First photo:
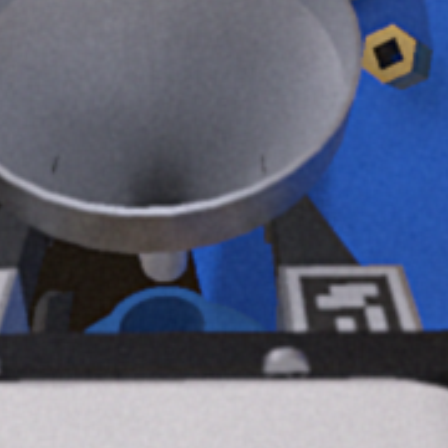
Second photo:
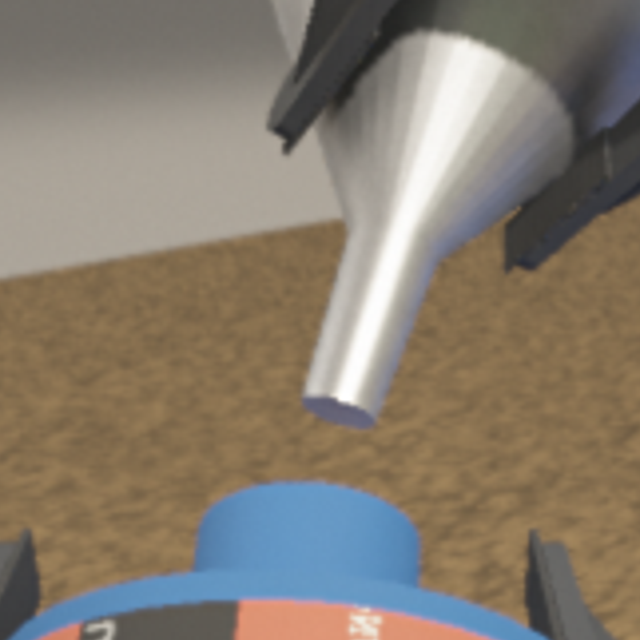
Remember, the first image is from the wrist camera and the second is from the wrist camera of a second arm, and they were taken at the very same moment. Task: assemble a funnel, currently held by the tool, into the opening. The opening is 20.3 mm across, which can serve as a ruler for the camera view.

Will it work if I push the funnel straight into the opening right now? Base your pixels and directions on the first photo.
No. Tilt the funnel's back end 23° further from the camera, pivoting on its tip. Then guide it straight in.
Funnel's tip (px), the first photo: (164, 260)
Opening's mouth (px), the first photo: (161, 325)
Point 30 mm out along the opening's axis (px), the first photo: (149, 223)
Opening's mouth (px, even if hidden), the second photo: (309, 544)
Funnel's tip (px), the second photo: (338, 412)
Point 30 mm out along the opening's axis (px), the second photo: (323, 349)
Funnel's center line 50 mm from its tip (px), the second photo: (446, 86)
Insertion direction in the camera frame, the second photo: [-0.04, 0.84, -0.54]
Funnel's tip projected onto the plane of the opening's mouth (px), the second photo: (329, 547)
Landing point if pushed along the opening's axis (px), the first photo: (171, 327)
